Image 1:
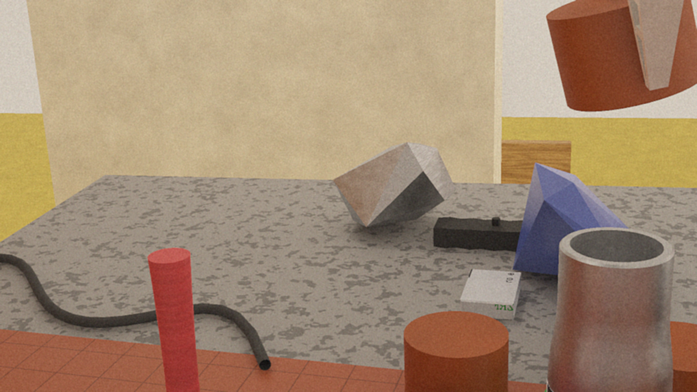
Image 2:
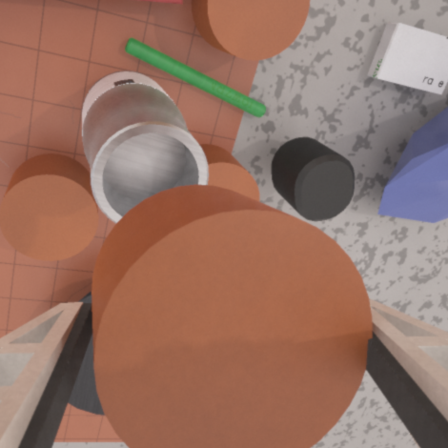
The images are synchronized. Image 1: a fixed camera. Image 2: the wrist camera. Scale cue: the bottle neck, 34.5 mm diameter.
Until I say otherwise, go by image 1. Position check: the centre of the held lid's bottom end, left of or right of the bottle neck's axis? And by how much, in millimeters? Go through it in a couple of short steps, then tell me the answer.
Leading end at [634, 88], bottle neck at [616, 245]
Gap along the axis ≈ 48.9 mm
Pushed straight on, it lands at [625, 243]
Its miss has a component of 8.8 px right
Scale that way ≈ 3.34 px/mm
Offset = 8.8 / 3.34 = 2.6 mm
Final answer: 2.6 mm right
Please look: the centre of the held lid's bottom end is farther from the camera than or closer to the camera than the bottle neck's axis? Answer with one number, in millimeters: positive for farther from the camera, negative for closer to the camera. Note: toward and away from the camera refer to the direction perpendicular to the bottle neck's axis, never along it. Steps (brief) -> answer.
Image 1: leading end at [634, 88], bottle neck at [616, 245]
Image 2: leading end at [195, 285], bottle neck at [151, 180]
Let g be the gap along the axis, d the offset away from image 1's camera, and s the offset to the right in image 1
s ≈ 2.6 mm
In image 1 it looks 46.7 mm out along the axis: 0.94 g + 0.35 d = 46.7
In image 2 it looks 0.7 mm across the axis (right is positive): 0.84 d - 0.54 s = 0.7
Solving: g = 48.7 mm, d = 2.5 mm
Final answer: 2.5
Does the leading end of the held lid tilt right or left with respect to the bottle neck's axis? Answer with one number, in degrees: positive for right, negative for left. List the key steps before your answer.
Leading end at [634, 88]
20 mm back along its center line: [620, 23]
If it were straight, that would be at [638, 20]
The difference has a component of 18.0 px left
At about 3.6 px/mm, that's 18.0 / 3.6 = 5.0 mm
Its back end leans asin(5.0 / 20) = 14° that way, so its leading end points right
Final answer: 14
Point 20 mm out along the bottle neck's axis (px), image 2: [162, 209]
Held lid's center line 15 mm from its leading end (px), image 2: [216, 315]
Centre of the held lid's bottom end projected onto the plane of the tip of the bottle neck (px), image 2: [157, 190]
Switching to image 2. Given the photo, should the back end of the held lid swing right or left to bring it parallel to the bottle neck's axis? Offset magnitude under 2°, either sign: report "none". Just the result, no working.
Left
